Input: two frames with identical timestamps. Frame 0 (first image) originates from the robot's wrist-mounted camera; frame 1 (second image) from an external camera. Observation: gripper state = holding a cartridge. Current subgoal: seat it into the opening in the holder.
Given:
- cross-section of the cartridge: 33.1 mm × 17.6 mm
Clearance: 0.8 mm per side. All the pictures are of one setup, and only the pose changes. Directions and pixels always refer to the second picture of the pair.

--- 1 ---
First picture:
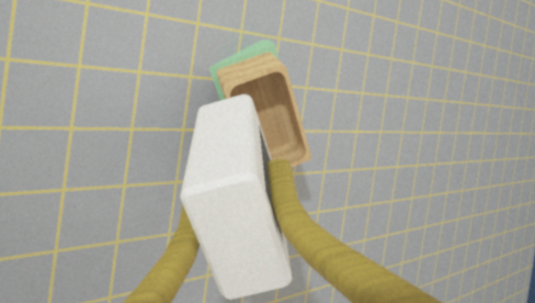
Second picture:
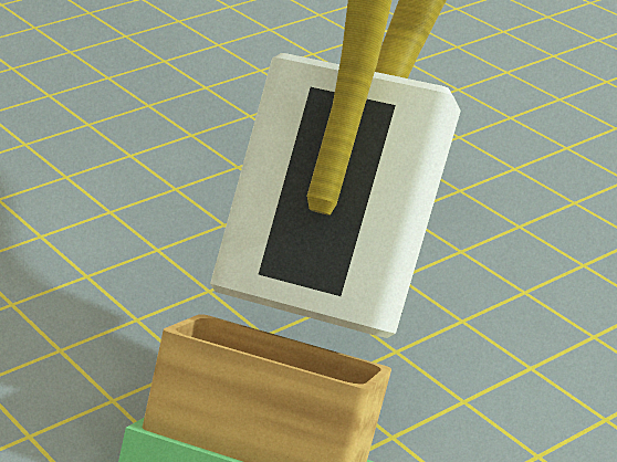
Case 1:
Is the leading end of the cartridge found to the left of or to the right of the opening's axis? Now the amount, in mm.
right, 2.5 mm
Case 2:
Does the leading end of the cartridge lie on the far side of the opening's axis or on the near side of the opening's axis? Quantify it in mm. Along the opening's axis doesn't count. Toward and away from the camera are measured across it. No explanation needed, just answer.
far side, 11.9 mm
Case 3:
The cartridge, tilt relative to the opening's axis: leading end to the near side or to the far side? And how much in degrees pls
near side, 10°
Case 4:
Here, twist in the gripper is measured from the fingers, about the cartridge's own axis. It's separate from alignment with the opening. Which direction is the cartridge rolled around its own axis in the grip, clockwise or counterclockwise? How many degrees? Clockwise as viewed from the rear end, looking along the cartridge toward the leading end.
0°
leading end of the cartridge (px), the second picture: (301, 315)
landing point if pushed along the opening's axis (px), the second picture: (295, 338)
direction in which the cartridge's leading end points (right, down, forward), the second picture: [-0.26, 0.96, 0.11]
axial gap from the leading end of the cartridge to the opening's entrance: 4.6 mm

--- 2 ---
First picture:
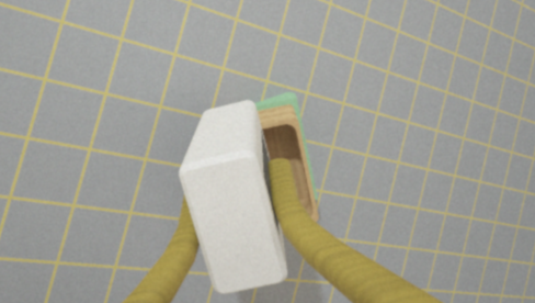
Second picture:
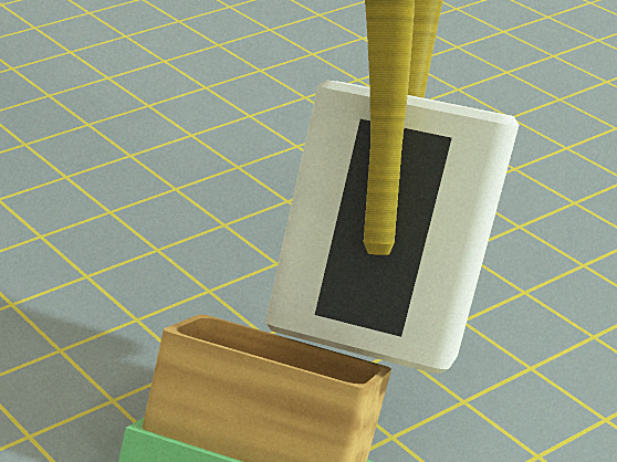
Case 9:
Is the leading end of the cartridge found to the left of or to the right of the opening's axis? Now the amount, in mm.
right, 13.7 mm
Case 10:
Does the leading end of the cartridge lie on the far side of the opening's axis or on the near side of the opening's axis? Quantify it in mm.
far side, 7.3 mm
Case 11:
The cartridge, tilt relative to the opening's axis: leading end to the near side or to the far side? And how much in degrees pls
0°
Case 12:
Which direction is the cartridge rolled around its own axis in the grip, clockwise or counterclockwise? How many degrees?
clockwise, 2°
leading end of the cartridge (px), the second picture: (360, 345)
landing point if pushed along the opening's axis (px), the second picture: (356, 358)
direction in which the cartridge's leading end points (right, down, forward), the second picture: [-0.18, 0.94, 0.28]
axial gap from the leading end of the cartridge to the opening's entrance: 2.6 mm

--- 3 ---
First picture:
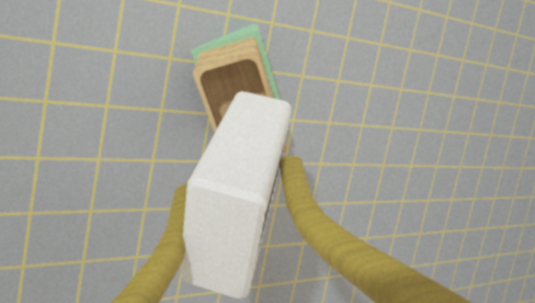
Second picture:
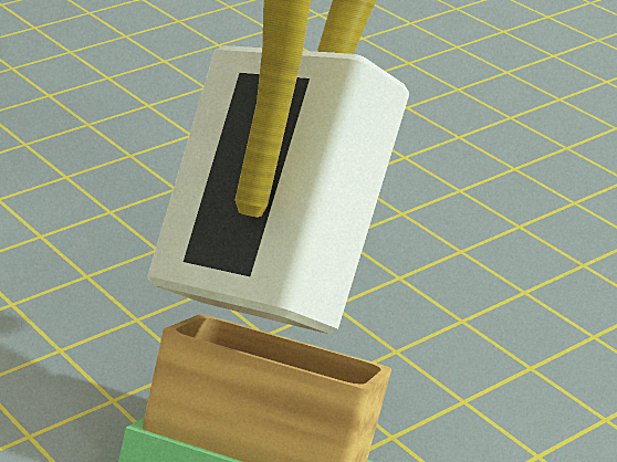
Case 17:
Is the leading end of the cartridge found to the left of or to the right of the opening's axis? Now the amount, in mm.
left, 8.5 mm
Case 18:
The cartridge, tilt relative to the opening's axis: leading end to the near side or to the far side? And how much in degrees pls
near side, 14°
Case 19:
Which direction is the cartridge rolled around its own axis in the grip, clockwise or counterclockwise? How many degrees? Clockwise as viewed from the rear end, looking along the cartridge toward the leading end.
clockwise, 25°
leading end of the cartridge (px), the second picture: (238, 308)
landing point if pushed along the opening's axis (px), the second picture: (231, 339)
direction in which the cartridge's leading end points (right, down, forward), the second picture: [-0.28, 0.96, 0.04]
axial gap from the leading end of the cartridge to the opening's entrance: 5.6 mm

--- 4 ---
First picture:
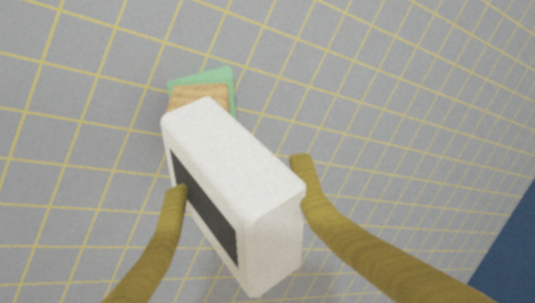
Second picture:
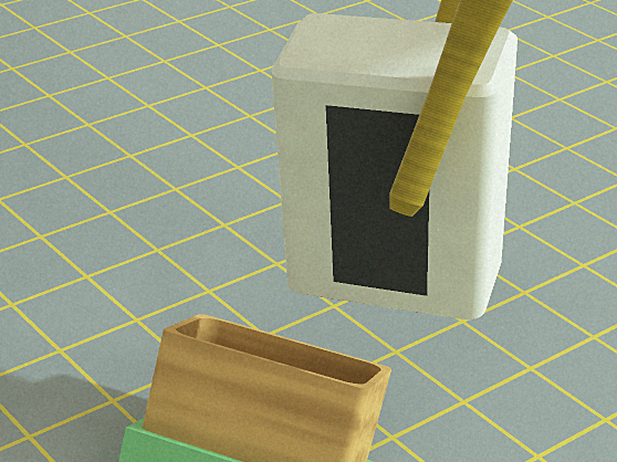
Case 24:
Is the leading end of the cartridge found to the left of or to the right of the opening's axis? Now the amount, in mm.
right, 16.0 mm
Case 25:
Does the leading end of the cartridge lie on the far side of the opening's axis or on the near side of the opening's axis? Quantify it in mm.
near side, 2.9 mm
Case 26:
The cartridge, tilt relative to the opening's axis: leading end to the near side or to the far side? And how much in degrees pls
far side, 33°
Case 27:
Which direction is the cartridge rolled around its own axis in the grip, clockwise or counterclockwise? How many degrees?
clockwise, 16°
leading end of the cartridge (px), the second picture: (393, 277)
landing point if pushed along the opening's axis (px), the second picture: (367, 374)
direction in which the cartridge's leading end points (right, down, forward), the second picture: [0.15, 0.69, 0.71]
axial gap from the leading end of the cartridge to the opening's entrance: 17.4 mm

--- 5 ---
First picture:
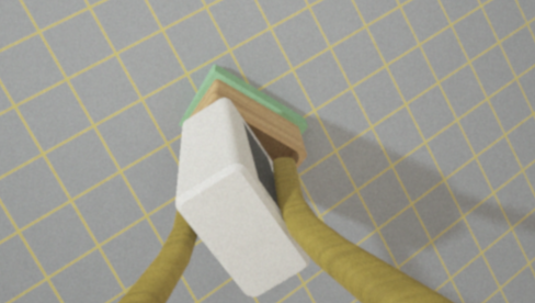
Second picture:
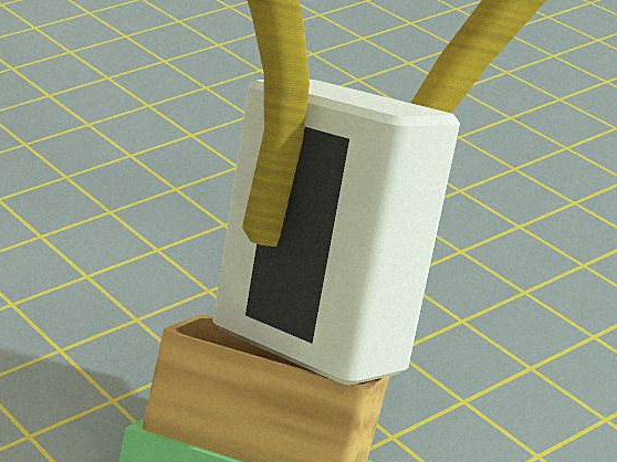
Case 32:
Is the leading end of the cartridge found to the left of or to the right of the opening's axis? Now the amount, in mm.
right, 4.8 mm
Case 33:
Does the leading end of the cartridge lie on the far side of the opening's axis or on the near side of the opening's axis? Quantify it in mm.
near side, 0.5 mm
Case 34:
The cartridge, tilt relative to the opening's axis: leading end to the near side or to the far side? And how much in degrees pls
far side, 6°
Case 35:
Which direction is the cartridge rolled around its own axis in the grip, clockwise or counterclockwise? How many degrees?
counterclockwise, 15°
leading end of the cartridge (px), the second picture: (307, 349)
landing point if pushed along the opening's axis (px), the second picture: (305, 356)
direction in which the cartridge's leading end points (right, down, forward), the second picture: [-0.12, 0.92, 0.37]
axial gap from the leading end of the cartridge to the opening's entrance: 1.2 mm
